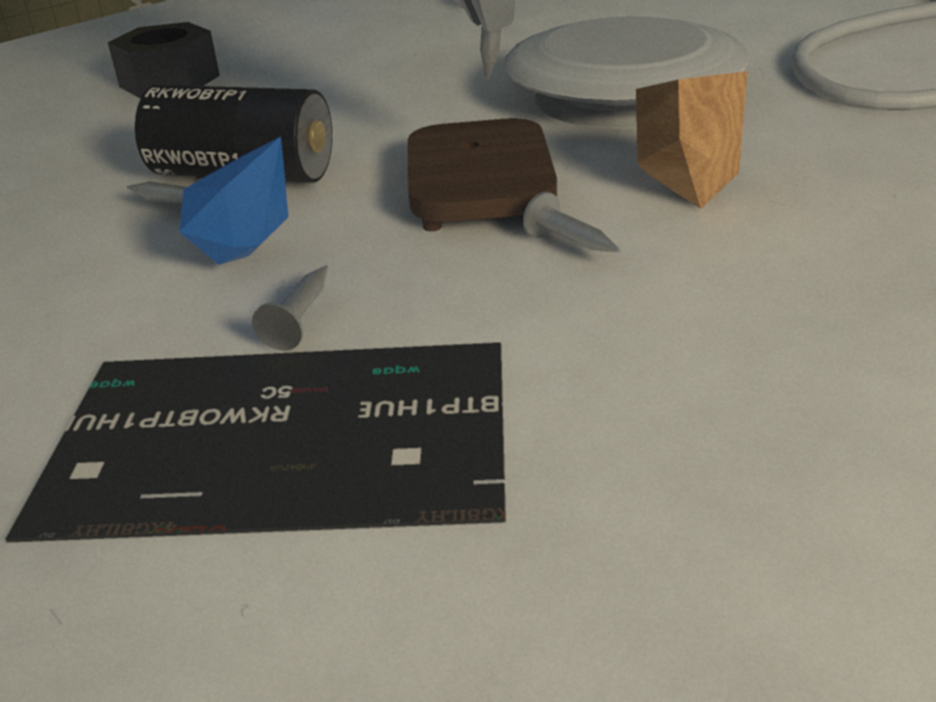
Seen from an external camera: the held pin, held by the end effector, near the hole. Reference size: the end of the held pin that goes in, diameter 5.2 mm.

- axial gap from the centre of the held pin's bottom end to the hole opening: 18.4 mm
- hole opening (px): [469, 144]
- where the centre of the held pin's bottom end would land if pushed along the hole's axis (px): [491, 143]
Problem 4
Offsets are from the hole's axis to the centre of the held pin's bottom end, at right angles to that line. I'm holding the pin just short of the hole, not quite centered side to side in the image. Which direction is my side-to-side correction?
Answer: Leftward.
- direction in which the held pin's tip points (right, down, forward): [-0.06, 0.84, 0.55]
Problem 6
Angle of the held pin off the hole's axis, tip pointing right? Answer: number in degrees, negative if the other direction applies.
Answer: -7.5
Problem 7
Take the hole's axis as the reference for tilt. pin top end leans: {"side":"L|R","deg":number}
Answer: {"side":"R","deg":7.5}
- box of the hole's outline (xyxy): [459, 140, 479, 148]
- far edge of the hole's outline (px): [469, 141]
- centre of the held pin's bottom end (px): [487, 79]
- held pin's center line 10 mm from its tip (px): [490, 42]
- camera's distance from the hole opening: 29.1 cm
